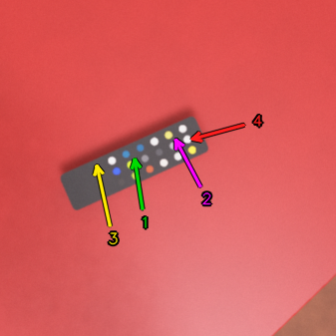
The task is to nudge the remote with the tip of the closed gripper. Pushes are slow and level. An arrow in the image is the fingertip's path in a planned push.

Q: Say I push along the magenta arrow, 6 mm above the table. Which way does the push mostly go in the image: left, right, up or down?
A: up

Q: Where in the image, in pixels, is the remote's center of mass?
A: (134, 162)

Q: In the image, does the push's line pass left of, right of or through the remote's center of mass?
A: Right of it

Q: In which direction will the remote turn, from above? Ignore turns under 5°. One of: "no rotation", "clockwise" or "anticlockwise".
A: anticlockwise
